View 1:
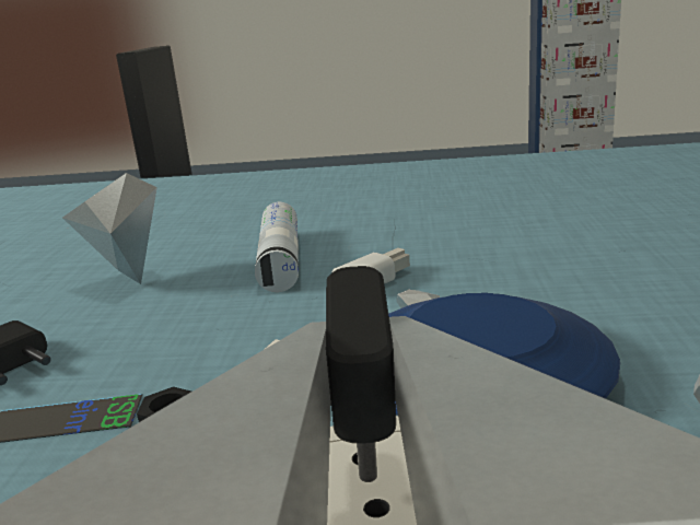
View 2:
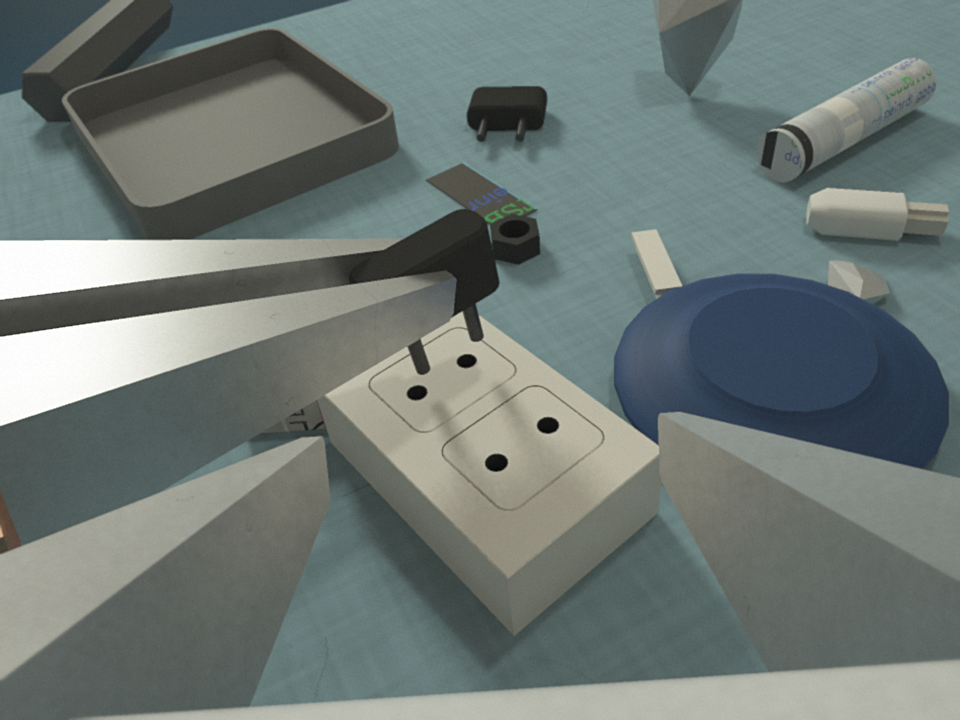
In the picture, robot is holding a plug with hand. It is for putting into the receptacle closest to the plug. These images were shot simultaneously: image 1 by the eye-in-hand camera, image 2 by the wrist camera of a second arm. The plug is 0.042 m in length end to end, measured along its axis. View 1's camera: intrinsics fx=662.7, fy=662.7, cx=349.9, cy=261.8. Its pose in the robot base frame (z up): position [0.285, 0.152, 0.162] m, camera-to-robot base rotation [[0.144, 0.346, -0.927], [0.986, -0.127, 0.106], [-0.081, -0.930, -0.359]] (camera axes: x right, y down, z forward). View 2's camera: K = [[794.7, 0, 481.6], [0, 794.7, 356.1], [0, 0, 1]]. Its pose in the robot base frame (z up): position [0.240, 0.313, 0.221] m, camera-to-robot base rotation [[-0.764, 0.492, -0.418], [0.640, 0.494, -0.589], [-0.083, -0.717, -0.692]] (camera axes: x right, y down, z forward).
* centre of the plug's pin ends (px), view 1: (366, 448)
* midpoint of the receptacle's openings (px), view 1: (369, 481)
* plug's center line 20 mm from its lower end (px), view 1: (362, 384)
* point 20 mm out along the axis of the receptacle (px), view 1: (363, 413)
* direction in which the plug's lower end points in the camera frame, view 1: [0.06, 0.88, 0.47]
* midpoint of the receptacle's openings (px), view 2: (442, 376)
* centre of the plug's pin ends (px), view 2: (450, 353)
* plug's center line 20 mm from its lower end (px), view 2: (436, 306)
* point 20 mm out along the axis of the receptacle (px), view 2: (434, 327)
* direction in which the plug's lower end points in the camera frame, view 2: [0.17, 0.65, 0.74]
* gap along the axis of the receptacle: 7.0 mm
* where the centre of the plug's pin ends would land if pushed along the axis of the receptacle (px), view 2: (453, 370)
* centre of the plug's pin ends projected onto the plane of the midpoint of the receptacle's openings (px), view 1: (368, 471)

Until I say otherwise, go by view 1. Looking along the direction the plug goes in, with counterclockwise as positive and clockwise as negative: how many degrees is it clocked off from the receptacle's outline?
-7°

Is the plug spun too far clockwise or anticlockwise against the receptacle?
clockwise

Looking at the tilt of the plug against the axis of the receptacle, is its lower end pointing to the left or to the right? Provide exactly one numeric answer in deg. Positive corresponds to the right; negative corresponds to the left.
-1

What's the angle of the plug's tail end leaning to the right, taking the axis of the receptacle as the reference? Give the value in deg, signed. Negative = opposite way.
1

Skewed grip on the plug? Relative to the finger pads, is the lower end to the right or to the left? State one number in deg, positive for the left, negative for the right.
0

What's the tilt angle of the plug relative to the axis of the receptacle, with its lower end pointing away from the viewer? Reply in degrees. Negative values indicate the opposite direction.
7

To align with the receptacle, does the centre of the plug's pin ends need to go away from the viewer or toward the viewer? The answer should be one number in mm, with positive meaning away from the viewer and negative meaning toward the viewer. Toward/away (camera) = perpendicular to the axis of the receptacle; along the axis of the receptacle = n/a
-4.0

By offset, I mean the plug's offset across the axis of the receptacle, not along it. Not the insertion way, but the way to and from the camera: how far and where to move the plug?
4.0 mm closer to the camera
